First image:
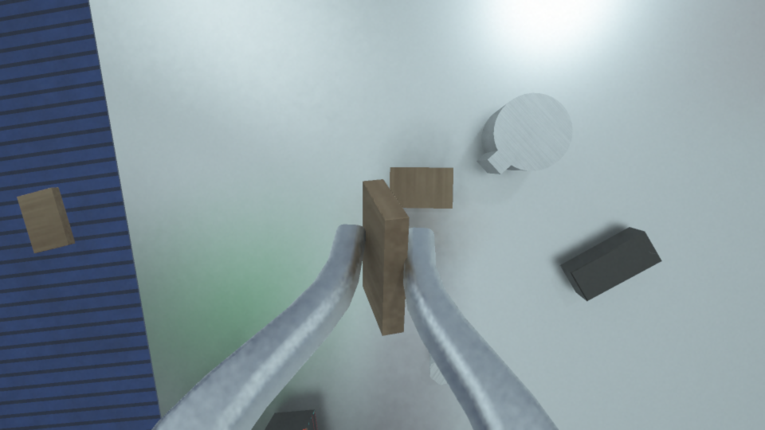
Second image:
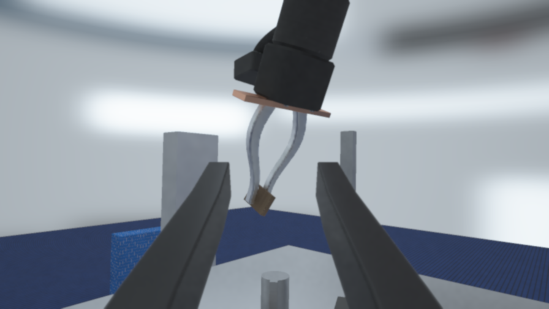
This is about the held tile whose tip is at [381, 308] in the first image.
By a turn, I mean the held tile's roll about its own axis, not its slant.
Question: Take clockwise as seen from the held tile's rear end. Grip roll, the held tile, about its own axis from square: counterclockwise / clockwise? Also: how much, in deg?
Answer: 19° counterclockwise

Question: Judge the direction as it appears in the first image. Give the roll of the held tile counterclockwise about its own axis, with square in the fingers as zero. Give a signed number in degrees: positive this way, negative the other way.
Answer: 19

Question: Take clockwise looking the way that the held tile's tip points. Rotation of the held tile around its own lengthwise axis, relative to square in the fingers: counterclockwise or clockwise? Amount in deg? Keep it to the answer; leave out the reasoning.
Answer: 19° counterclockwise

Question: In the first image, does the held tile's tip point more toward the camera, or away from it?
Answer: Away

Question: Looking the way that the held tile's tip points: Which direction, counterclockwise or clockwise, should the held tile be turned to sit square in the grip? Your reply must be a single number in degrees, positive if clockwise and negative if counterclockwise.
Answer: 19
